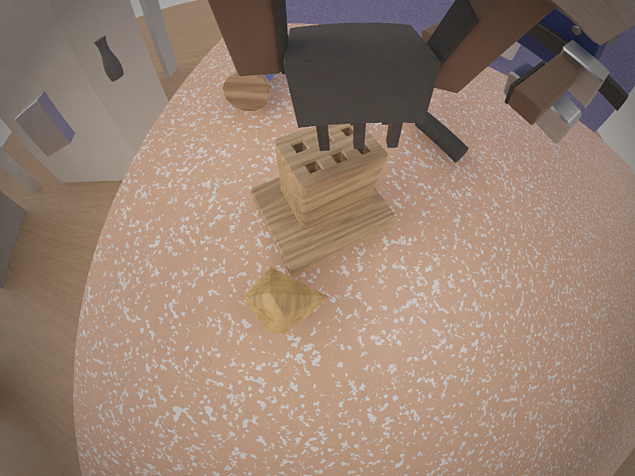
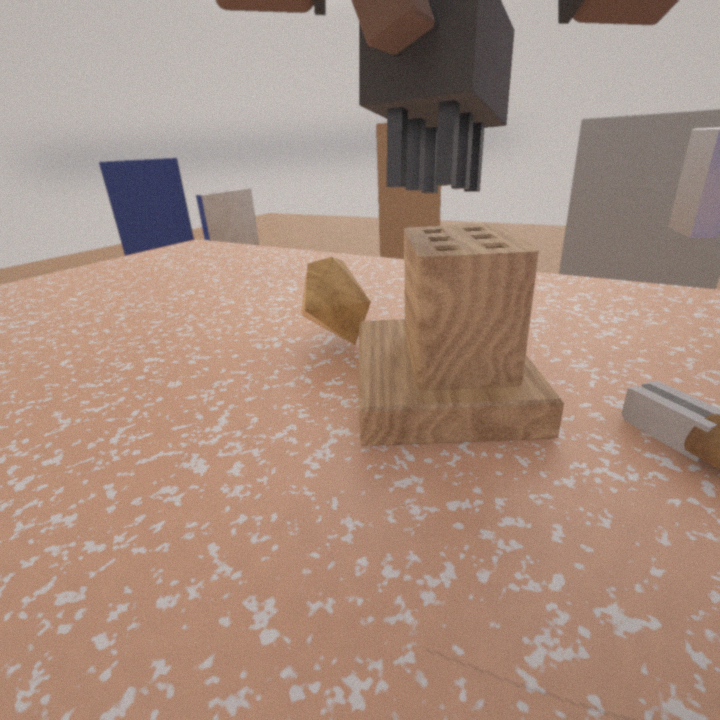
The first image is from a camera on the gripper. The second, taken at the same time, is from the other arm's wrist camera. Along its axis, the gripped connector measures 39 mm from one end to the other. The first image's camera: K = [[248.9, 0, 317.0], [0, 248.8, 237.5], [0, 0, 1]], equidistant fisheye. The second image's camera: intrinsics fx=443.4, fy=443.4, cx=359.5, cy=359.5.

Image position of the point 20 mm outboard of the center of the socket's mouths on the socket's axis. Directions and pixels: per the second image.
(466, 158)

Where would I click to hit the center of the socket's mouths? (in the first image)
(332, 146)

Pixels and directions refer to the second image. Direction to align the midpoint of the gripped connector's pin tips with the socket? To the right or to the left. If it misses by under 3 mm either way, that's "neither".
right

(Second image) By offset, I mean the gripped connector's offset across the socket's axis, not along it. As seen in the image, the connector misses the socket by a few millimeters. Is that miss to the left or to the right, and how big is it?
To the left, 7.1 mm

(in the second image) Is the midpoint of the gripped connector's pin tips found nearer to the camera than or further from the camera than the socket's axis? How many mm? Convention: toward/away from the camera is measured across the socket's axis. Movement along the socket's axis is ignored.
nearer, 5.7 mm

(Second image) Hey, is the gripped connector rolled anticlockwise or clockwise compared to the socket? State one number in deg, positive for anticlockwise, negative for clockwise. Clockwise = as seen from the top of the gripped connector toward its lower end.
-27

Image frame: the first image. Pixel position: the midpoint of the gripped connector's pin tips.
(356, 133)

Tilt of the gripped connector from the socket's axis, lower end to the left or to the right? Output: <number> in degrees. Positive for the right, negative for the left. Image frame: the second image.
-1

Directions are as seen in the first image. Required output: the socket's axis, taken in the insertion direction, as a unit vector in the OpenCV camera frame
[-0.05, 0.39, 0.92]

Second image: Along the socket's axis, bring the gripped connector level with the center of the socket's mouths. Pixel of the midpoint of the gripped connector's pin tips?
(435, 242)

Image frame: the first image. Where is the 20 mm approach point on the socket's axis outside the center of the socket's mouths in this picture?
(337, 109)

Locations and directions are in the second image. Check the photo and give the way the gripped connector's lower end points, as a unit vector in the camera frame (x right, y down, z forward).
[0.00, 0.96, 0.29]

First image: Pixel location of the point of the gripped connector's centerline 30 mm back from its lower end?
(357, 62)

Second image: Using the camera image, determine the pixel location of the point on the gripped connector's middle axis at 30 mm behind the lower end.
(442, 52)

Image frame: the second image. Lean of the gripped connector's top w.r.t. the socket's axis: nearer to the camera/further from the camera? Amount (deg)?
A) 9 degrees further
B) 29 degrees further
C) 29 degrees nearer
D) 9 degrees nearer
A

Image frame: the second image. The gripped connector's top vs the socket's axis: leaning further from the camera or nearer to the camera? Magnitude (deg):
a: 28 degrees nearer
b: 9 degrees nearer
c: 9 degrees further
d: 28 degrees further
c

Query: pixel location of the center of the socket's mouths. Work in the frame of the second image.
(462, 237)

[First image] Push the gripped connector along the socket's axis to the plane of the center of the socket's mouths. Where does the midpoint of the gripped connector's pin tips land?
(350, 156)

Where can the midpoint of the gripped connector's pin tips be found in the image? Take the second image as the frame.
(436, 189)

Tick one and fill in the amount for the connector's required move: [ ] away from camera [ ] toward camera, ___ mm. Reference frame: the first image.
Away from camera, 3.4 mm

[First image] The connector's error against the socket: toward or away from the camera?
Toward
